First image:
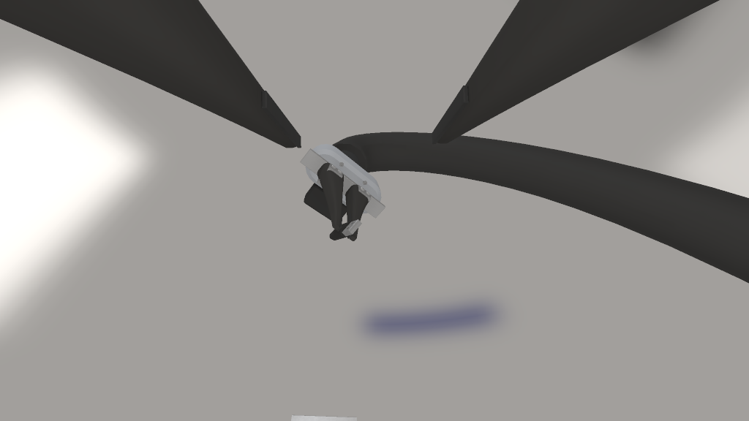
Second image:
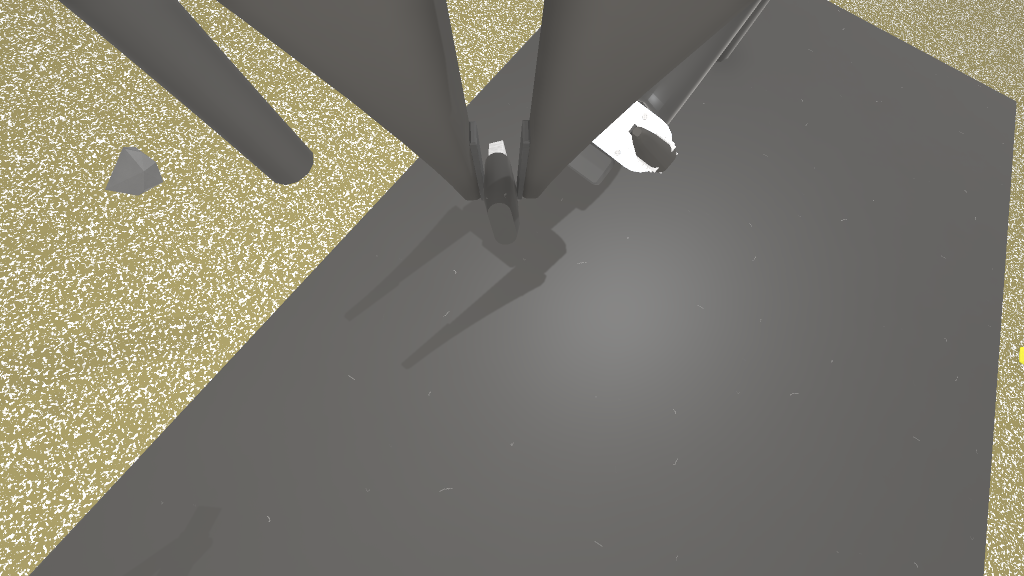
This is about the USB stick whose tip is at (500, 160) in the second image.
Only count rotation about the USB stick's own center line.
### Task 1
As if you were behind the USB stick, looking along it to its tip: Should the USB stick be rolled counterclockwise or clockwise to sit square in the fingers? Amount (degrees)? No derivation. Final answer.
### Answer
Clockwise, 12°
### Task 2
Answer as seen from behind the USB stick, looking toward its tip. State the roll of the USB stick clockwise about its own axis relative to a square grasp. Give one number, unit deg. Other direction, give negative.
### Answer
-12
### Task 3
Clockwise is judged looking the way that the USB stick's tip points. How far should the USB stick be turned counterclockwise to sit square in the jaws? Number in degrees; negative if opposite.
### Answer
-12
